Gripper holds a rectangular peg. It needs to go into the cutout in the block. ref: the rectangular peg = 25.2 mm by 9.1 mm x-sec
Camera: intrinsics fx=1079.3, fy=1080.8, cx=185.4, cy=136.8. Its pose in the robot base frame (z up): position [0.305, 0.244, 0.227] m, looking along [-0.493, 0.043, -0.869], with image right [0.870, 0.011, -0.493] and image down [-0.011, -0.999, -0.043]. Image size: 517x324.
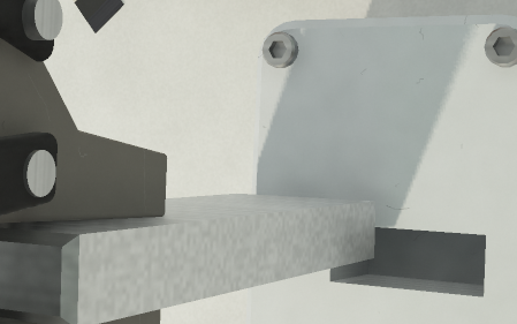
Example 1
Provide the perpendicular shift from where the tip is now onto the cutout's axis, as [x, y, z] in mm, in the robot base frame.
[16.2, -5.3, 0.0]
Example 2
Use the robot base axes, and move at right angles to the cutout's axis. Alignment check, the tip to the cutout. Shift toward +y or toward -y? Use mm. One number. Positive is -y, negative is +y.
+5.3
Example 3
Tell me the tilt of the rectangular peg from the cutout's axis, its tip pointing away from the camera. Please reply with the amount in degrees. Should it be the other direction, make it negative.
-1
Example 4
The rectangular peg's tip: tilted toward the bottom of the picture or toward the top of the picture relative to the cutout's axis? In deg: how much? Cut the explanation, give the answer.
2° up
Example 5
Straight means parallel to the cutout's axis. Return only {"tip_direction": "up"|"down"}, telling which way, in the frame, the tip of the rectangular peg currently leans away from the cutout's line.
{"tip_direction": "up"}
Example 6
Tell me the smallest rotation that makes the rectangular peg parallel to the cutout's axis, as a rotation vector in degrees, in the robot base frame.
[-2, 1, 0]
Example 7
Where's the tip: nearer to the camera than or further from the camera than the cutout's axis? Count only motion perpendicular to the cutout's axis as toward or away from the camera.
Further
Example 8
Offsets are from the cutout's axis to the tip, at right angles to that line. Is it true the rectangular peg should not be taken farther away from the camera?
Yes
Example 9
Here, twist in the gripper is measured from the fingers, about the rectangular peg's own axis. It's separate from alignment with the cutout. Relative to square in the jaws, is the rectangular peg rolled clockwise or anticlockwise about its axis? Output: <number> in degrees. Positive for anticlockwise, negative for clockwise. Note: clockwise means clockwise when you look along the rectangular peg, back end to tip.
0
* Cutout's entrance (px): (405, 259)
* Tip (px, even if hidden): (306, 224)
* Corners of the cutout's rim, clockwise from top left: (332, 223), (486, 235), (483, 297), (329, 281)
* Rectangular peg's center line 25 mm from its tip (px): (236, 234)
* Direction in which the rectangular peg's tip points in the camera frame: [0.51, 0.01, 0.86]
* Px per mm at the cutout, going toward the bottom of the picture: 6.2
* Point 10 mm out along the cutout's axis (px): (384, 262)
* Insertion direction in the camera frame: [0.49, 0.04, 0.87]
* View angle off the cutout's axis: 18°
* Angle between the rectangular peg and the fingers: 2°
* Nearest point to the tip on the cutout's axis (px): (399, 260)
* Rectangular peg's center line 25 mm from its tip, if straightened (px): (238, 228)
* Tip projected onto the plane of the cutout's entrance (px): (312, 223)
